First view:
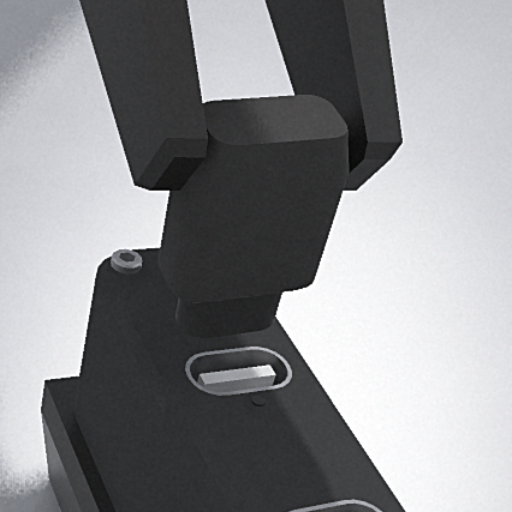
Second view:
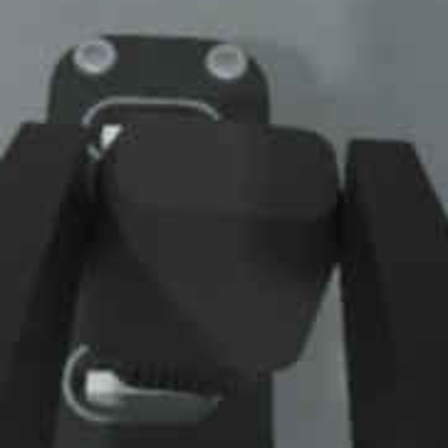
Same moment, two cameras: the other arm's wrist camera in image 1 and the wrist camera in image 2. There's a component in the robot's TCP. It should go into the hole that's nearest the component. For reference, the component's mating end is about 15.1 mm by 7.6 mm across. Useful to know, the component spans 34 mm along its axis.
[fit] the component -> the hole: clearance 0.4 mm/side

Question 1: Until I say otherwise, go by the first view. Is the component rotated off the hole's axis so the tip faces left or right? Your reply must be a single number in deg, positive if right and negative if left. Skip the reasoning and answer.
1.3
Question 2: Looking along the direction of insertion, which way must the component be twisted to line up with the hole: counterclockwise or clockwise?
counterclockwise
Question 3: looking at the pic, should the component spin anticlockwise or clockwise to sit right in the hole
anticlockwise
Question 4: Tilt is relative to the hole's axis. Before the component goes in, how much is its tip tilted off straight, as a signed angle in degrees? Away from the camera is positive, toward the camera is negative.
+5.6°
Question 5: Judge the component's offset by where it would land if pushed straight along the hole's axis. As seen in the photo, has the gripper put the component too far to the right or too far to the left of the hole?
It has put it too far to the left.
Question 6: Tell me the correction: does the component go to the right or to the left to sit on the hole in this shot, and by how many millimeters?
To the right, 4.2 millimeters
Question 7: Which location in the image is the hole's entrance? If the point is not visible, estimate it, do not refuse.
(239, 370)
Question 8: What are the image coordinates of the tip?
(225, 317)
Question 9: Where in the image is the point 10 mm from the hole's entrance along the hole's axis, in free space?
(254, 320)
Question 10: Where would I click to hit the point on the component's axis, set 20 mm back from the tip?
(251, 208)
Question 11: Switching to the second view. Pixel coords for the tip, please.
(182, 360)
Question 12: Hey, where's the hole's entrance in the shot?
(143, 380)
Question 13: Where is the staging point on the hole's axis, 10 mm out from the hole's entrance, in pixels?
(144, 341)
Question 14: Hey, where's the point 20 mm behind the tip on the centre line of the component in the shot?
(206, 255)
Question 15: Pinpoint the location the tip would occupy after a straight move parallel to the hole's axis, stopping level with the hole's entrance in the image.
(179, 397)
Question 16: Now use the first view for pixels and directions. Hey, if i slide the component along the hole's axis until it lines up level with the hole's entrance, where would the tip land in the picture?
(211, 365)
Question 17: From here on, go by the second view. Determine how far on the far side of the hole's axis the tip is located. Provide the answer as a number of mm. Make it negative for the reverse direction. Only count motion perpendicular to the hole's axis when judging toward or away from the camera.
-1.7
